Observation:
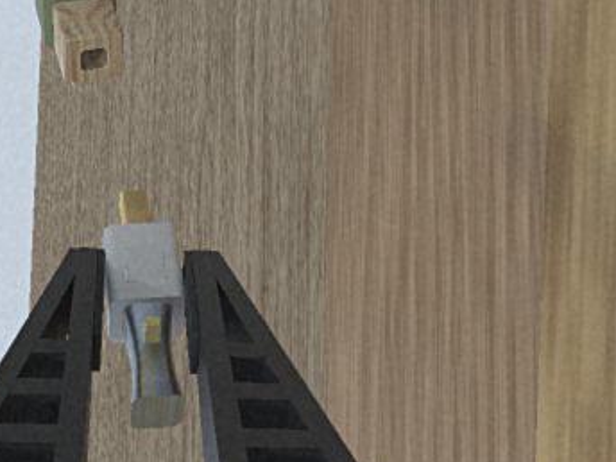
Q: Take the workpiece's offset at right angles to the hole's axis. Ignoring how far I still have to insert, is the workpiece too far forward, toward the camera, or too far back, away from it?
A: It's too far back.
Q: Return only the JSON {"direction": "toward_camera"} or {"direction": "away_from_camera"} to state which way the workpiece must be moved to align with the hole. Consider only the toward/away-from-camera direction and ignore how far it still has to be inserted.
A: {"direction": "toward_camera"}
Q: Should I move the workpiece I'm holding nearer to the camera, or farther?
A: I should move it nearer.
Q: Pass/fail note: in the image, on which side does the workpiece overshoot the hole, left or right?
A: Left
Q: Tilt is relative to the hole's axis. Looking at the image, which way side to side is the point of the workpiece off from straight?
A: Right
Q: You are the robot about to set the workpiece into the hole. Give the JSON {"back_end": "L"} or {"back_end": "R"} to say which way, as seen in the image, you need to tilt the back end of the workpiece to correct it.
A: {"back_end": "R"}
